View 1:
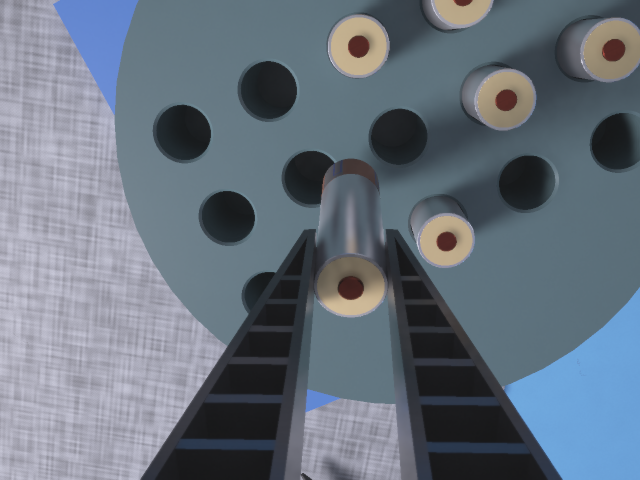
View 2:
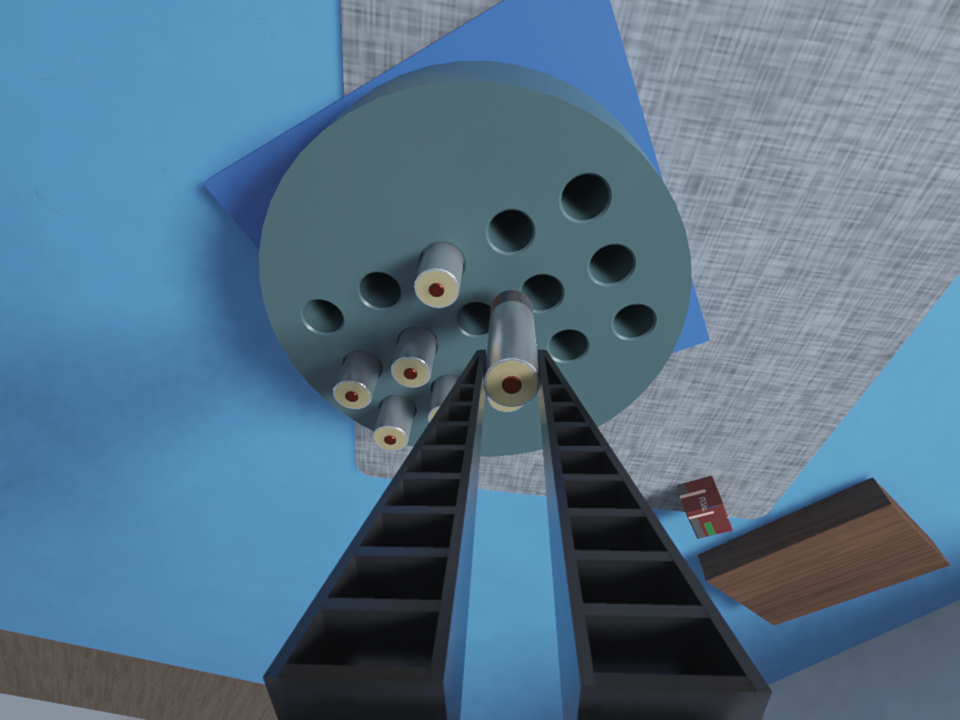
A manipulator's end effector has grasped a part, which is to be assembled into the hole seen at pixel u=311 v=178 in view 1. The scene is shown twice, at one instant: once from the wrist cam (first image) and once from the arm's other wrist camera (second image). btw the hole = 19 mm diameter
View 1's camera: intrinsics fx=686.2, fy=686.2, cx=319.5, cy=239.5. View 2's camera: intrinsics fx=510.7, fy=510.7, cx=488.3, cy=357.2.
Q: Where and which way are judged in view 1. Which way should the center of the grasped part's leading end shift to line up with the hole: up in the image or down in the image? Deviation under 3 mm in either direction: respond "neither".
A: neither
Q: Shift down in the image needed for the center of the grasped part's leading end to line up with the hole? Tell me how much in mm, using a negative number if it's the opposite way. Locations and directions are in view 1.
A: 0.6
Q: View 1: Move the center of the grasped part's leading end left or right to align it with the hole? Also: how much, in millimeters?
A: left, 13.5 mm
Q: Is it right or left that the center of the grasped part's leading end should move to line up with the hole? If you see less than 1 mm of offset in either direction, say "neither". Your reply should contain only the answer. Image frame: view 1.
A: left
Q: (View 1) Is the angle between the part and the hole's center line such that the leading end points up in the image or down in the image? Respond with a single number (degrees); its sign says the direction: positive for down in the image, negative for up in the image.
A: -11
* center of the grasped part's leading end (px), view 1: (350, 184)
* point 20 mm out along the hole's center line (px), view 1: (307, 190)
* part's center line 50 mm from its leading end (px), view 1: (350, 257)
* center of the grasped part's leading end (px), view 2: (511, 309)
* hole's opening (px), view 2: (541, 294)
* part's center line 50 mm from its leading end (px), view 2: (511, 362)
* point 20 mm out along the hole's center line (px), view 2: (543, 318)
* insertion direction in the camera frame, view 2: [0.03, -0.61, 0.79]
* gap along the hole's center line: 12.2 mm
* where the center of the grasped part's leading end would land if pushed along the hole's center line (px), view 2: (511, 295)
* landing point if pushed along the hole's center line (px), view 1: (350, 177)
